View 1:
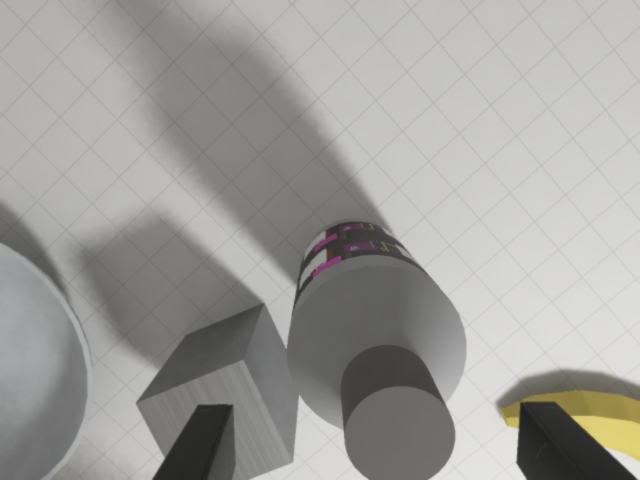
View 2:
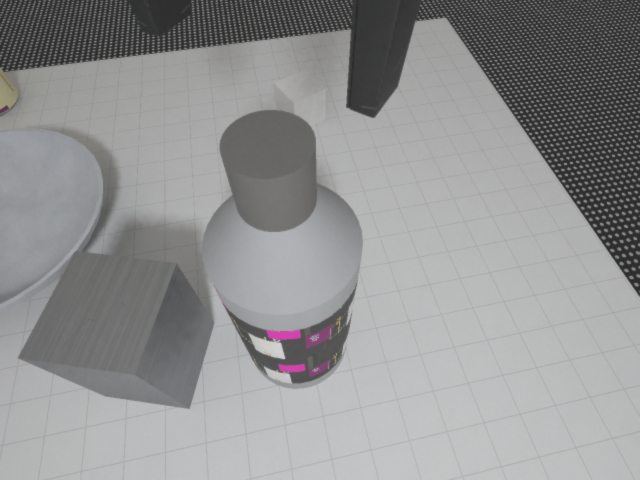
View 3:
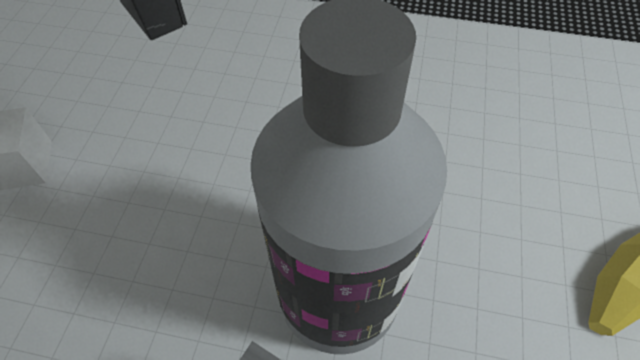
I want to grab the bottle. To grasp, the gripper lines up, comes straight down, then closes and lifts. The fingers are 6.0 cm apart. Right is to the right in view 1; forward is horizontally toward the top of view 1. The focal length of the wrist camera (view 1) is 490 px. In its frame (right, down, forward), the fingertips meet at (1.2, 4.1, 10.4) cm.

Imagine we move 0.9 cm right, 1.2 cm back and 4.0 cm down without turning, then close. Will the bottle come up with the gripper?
Yes.

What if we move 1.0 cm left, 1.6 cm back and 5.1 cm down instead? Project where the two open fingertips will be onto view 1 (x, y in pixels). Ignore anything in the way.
(233, 389) and (420, 387)
